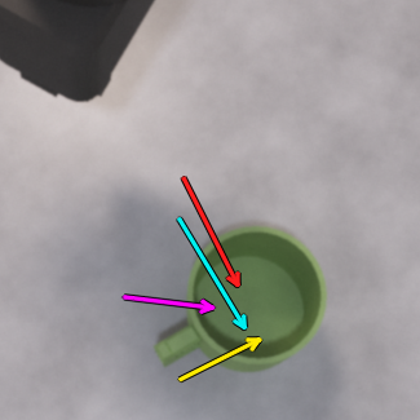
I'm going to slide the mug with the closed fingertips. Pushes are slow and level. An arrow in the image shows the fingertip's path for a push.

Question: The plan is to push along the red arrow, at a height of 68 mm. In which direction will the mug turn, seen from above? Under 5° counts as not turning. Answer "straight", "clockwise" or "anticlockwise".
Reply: straight

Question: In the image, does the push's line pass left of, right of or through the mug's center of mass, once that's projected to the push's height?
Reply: Through it

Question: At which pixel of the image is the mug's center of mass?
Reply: [243, 309]

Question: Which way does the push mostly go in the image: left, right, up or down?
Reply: down

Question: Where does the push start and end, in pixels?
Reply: From [183, 178] to [237, 284]
